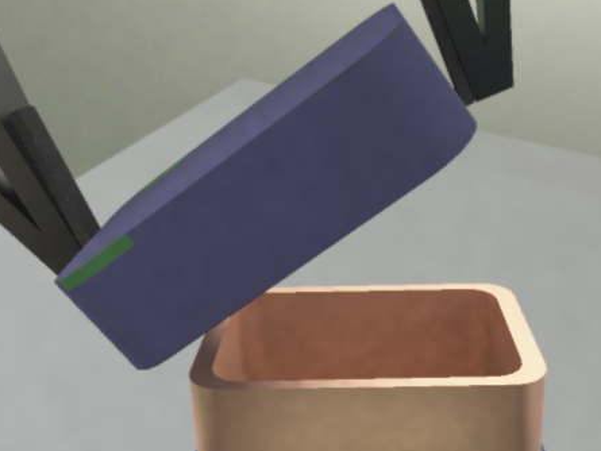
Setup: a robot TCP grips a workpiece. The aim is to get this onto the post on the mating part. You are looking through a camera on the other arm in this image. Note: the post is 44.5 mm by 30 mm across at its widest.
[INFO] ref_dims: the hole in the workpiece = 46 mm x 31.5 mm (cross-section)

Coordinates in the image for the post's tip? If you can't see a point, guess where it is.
(366, 329)
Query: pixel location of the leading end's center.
(305, 218)
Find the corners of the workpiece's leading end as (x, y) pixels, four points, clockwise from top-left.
(186, 269), (448, 81), (488, 138), (123, 391)
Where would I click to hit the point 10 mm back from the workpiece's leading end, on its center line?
(256, 158)
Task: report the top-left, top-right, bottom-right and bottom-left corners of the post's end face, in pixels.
(223, 288), (508, 283), (554, 383), (181, 390)
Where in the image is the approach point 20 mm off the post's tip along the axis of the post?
(363, 190)
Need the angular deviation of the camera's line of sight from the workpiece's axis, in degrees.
77°
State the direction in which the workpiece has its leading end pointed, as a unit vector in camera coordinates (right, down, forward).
[0.59, 0.76, 0.28]
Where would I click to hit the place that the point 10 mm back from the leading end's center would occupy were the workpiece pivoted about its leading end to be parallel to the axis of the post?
(301, 143)
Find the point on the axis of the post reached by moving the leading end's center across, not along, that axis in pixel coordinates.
(364, 215)
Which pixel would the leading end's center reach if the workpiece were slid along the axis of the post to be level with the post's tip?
(310, 332)
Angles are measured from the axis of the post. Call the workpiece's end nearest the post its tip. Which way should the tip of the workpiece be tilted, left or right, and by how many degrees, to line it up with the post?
Left, 35 degrees
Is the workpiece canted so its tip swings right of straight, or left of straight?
Right
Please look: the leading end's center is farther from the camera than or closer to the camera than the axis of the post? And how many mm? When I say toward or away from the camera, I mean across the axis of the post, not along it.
0 mm
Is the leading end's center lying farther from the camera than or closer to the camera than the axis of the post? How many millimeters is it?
0 mm
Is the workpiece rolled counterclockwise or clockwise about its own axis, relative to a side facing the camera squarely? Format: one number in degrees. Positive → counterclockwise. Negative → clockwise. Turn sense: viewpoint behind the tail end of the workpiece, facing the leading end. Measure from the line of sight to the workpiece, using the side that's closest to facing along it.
-15
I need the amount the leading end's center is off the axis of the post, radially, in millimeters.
8 mm
